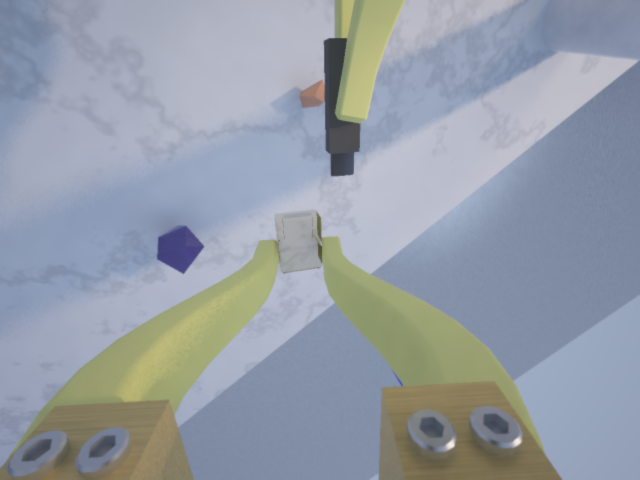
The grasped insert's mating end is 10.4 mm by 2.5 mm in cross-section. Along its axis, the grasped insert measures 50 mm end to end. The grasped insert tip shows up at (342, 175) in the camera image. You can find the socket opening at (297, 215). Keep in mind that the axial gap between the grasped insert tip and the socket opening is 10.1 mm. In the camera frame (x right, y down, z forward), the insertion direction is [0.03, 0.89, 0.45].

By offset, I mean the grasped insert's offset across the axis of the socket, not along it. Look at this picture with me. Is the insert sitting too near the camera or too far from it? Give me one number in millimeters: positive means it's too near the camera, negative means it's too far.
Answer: -20.1 mm

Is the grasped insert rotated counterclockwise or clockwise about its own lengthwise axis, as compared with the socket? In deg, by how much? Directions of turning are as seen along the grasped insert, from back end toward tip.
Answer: Clockwise, 2°

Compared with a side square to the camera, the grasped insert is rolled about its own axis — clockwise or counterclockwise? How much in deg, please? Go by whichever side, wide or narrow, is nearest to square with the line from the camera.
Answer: Counterclockwise, 16°

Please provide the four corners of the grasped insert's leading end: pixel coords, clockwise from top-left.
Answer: (330, 175), (352, 173), (353, 175), (332, 176)

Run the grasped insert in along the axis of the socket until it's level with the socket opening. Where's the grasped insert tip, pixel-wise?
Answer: (342, 197)

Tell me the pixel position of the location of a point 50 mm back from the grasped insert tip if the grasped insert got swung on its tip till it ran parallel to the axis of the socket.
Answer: (342, 40)
